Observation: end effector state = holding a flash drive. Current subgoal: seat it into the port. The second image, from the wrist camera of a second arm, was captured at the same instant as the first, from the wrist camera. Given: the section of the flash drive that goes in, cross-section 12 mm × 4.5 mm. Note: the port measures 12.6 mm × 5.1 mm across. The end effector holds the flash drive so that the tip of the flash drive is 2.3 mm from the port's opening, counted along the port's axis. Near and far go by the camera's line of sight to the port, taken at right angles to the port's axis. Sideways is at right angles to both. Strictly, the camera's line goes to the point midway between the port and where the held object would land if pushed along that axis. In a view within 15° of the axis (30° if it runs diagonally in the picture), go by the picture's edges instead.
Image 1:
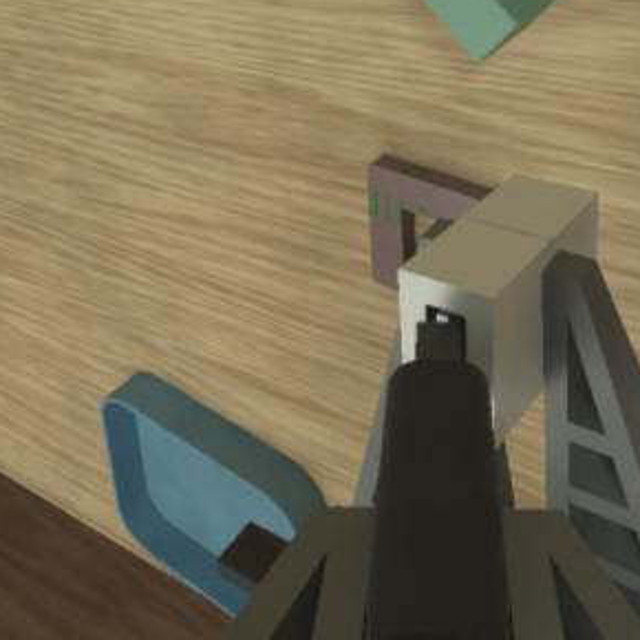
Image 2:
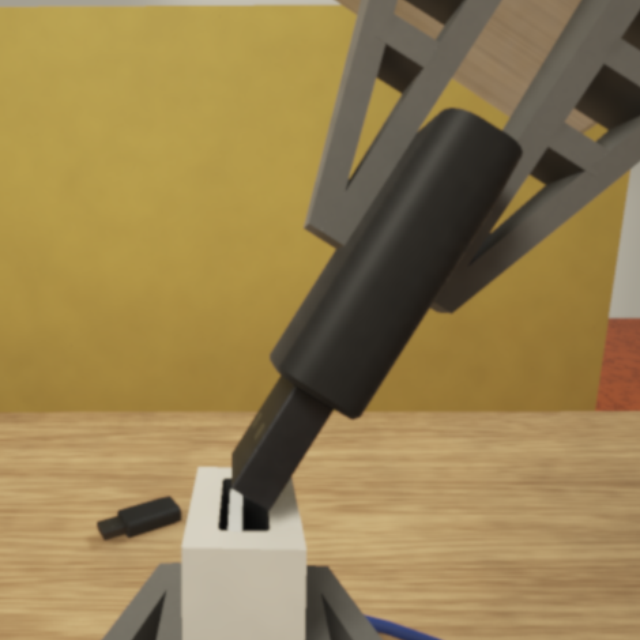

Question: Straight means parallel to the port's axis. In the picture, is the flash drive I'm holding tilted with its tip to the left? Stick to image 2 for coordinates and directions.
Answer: Yes
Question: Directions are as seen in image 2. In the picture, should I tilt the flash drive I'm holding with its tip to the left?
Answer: No
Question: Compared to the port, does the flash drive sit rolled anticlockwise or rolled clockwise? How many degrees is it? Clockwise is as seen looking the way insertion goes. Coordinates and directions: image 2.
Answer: 0 degrees
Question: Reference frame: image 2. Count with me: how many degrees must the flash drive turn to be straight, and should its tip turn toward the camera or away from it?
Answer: 7 degrees, away from the camera.
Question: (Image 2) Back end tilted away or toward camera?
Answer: away
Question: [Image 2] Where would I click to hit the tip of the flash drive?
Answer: (247, 481)
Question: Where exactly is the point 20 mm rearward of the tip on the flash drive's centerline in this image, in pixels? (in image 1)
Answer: (438, 503)
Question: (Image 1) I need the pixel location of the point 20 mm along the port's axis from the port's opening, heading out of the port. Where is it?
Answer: (330, 480)
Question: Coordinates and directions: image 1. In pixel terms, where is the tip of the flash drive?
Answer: (438, 372)
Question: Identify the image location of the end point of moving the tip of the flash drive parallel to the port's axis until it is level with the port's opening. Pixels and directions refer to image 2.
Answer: (247, 501)
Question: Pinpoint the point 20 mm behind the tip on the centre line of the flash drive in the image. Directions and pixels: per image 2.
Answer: (347, 323)
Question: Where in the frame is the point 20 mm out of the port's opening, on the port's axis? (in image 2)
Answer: (245, 317)
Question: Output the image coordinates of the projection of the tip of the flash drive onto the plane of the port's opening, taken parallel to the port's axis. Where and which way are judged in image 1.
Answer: (449, 360)
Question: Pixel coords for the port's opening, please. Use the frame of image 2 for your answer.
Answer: (244, 502)
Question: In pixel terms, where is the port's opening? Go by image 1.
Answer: (446, 360)
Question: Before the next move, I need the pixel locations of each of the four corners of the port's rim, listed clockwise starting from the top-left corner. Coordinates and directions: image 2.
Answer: (222, 477), (265, 478), (270, 532), (217, 531)
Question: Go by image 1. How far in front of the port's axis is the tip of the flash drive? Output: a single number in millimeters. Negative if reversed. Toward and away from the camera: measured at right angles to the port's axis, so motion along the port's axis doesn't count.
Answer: 0.4
